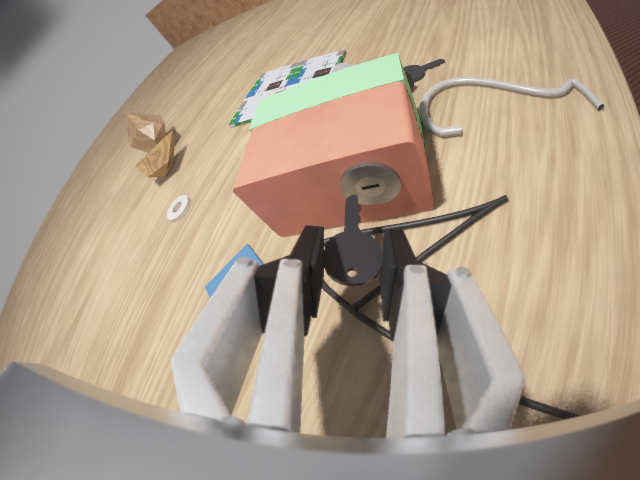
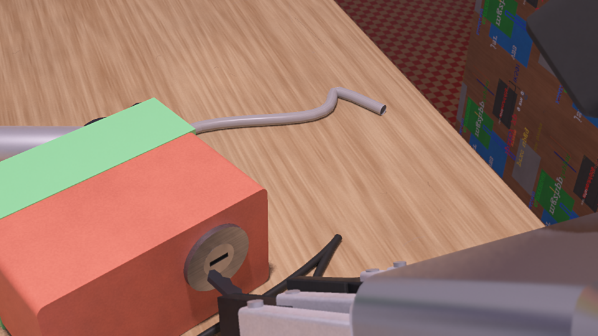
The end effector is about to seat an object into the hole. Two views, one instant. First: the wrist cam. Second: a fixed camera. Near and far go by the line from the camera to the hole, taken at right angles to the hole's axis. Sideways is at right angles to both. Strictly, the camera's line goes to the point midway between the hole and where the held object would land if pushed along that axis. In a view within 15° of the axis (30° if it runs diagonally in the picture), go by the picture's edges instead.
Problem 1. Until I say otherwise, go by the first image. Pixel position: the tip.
(354, 195)

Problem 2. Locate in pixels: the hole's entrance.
(370, 186)

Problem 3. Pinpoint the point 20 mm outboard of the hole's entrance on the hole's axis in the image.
(370, 222)

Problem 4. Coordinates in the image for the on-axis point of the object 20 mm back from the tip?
(353, 232)

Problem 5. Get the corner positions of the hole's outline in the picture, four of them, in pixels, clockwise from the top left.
(361, 187), (378, 183), (380, 186), (362, 190)

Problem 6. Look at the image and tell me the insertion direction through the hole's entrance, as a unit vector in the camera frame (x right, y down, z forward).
[0.08, -0.86, 0.50]

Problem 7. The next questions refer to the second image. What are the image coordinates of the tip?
(211, 272)

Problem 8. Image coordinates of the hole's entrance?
(218, 259)

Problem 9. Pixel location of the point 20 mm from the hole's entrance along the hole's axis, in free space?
(252, 289)

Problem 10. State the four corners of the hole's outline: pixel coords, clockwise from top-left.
(209, 262), (227, 252), (228, 256), (209, 267)

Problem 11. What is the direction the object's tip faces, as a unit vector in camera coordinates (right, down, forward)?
[-0.67, -0.47, 0.58]

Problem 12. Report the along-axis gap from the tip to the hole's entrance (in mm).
5 mm

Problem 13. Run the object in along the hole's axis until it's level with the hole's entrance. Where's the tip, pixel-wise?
(202, 264)

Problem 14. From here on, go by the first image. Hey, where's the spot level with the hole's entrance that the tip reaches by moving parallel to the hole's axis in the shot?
(354, 187)

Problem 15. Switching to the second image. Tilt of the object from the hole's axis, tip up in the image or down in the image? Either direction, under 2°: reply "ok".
ok

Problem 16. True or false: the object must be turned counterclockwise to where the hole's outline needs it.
True

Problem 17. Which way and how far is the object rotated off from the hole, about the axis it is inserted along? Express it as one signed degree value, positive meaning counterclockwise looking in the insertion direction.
-22°

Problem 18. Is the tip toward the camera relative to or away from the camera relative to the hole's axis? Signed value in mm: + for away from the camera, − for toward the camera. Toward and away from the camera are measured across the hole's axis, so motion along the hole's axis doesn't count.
-5

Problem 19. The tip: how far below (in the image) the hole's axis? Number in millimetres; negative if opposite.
5

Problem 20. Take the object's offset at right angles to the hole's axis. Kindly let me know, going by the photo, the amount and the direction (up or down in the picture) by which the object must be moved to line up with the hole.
Up, 5 mm
